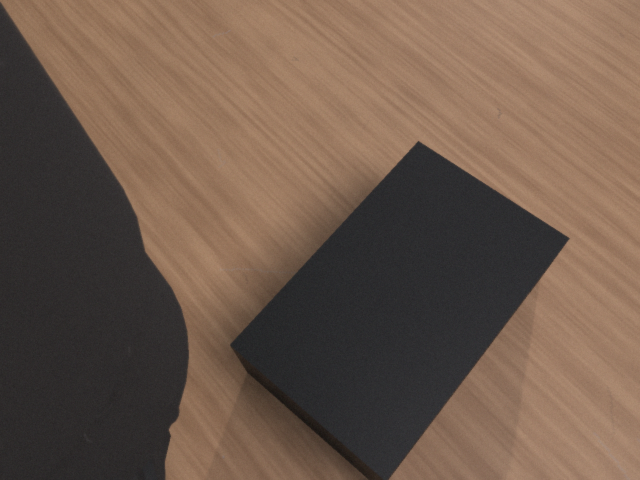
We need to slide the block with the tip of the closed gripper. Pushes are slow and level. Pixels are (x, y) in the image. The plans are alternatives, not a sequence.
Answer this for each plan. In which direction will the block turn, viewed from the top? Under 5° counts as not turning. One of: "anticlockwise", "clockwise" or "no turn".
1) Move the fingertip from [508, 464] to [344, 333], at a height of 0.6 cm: clockwise
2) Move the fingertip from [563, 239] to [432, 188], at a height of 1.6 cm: anticlockwise
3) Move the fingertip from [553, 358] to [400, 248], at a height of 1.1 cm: anticlockwise
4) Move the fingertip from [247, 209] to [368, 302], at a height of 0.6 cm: no turn
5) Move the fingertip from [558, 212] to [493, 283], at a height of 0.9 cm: clockwise
